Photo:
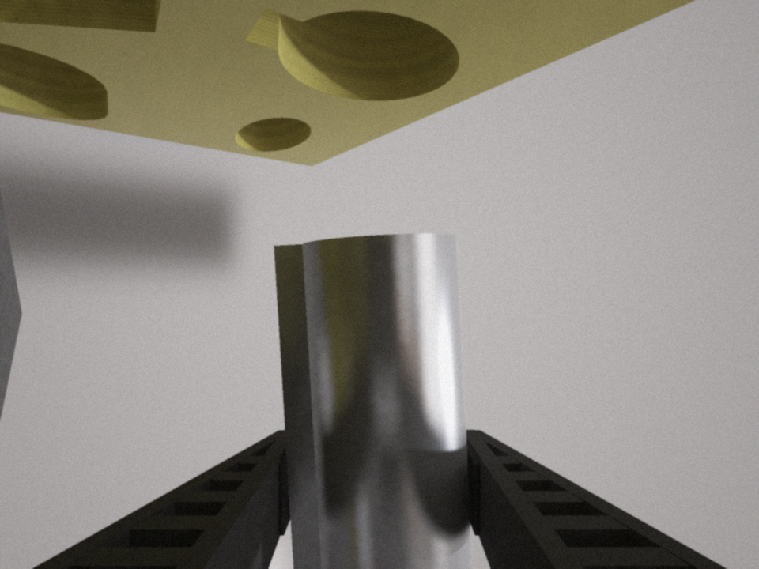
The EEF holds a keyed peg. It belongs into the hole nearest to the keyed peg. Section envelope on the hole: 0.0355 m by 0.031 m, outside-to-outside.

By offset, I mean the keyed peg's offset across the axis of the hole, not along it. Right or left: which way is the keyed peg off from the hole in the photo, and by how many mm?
Right, 2.9 mm
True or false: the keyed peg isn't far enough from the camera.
False
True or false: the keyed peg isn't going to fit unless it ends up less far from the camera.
True
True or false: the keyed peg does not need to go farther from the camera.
True
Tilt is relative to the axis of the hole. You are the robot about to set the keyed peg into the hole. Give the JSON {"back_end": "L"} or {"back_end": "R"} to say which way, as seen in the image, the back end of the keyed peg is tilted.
{"back_end": "R"}
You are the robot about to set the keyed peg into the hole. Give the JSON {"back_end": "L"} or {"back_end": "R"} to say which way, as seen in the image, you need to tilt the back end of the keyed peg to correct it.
{"back_end": "L"}
